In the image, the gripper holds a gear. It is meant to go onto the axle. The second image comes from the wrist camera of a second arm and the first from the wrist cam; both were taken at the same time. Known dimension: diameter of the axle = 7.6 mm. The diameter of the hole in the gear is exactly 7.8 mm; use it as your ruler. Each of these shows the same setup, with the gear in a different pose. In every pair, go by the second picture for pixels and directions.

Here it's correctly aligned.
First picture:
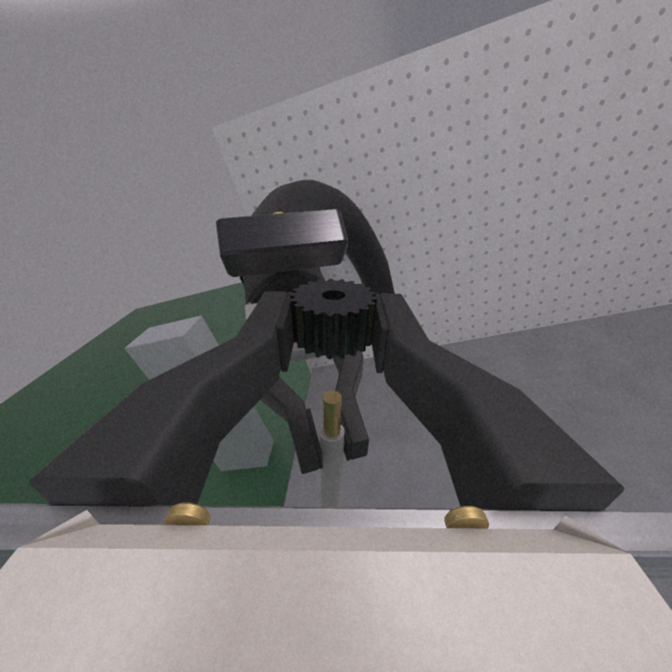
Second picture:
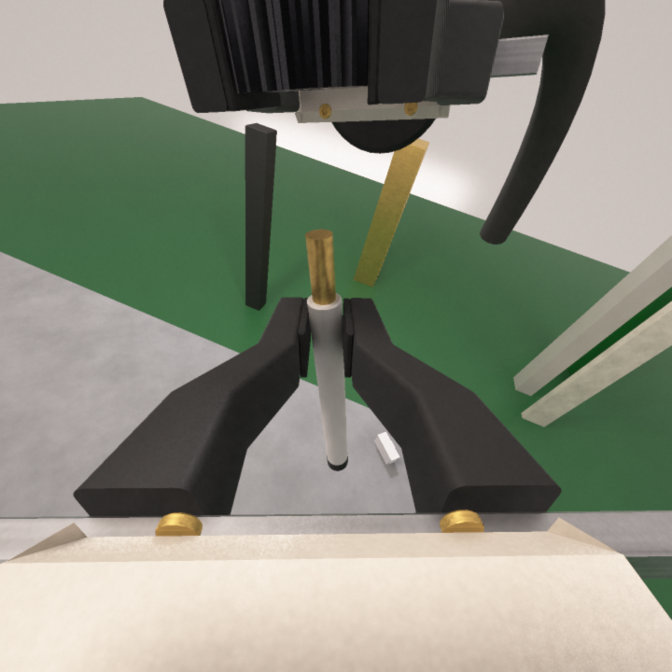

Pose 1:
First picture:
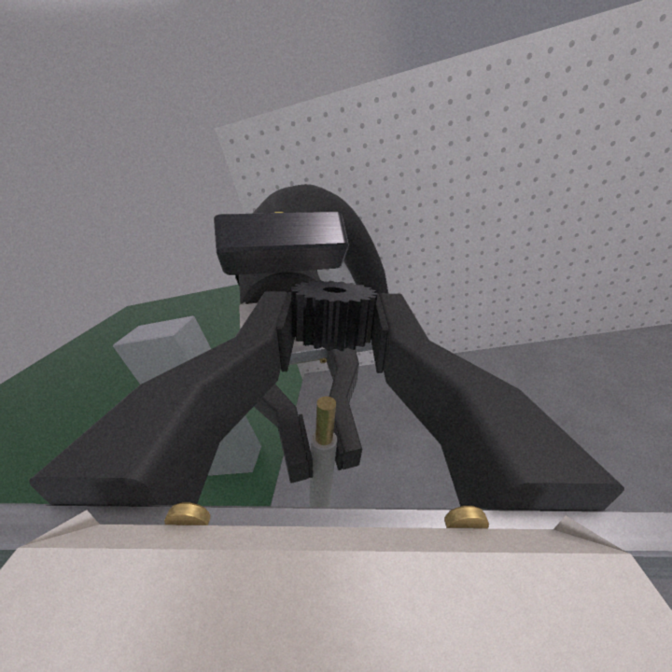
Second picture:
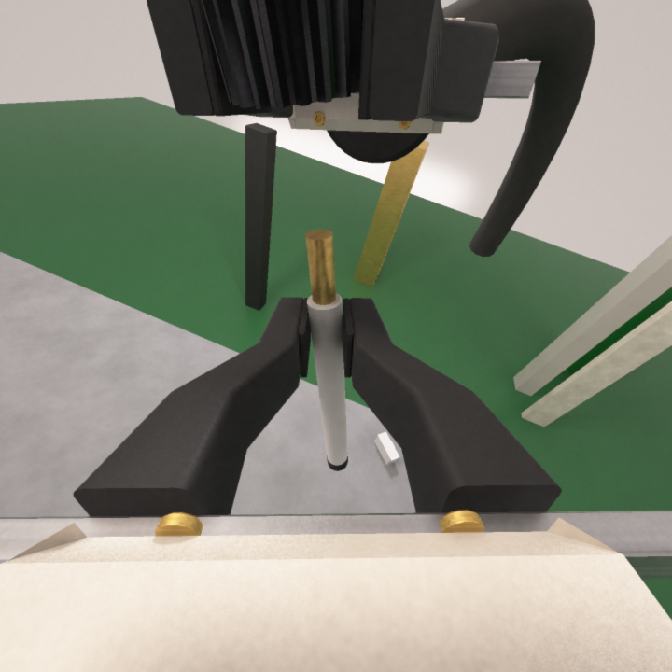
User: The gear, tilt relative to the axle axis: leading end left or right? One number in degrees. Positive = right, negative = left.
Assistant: +3

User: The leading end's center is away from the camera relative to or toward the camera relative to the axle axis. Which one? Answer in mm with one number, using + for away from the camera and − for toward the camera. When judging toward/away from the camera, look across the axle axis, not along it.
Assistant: -3.0

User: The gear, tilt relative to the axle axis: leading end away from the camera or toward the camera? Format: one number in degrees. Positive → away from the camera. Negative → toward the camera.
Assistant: +8

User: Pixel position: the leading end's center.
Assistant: (300, 91)

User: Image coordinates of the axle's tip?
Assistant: (318, 234)

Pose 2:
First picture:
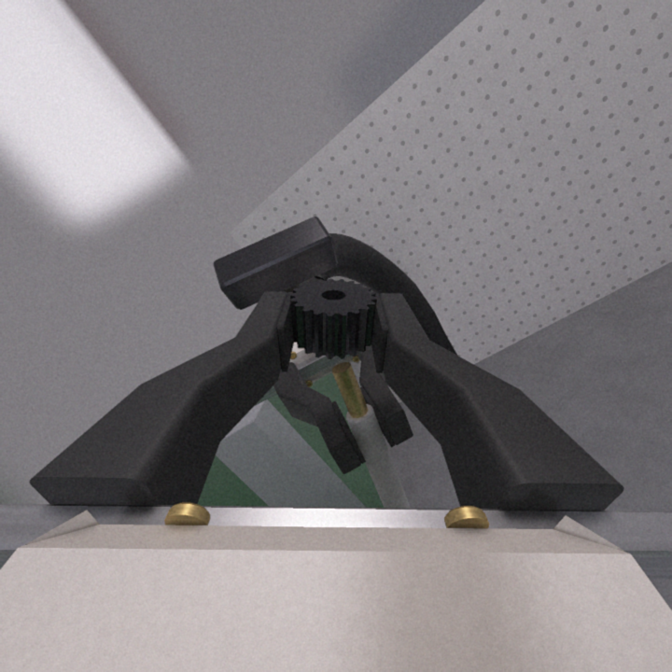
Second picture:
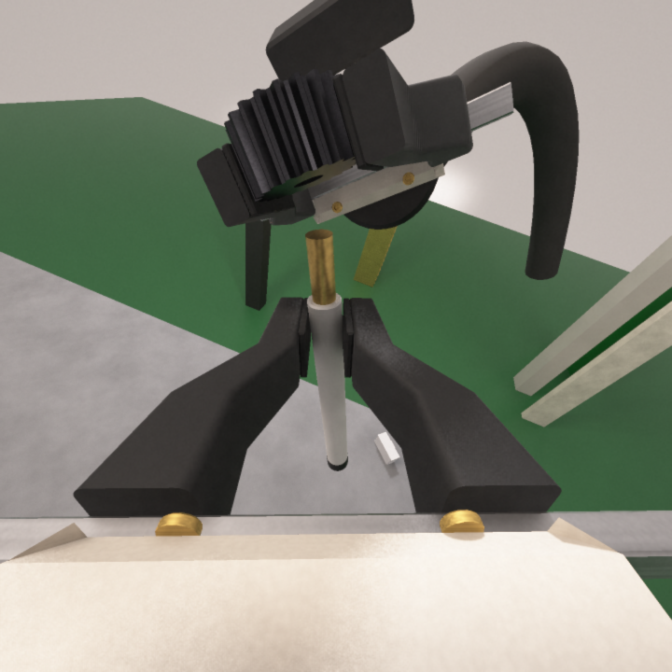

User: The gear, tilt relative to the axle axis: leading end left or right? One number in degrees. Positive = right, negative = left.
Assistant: +16

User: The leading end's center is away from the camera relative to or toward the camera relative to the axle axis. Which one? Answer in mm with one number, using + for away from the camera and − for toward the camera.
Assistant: +0.7

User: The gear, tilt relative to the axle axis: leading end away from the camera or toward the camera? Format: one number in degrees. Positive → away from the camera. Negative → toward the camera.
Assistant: -19

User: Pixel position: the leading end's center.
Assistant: (308, 181)

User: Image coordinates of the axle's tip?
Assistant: (318, 234)
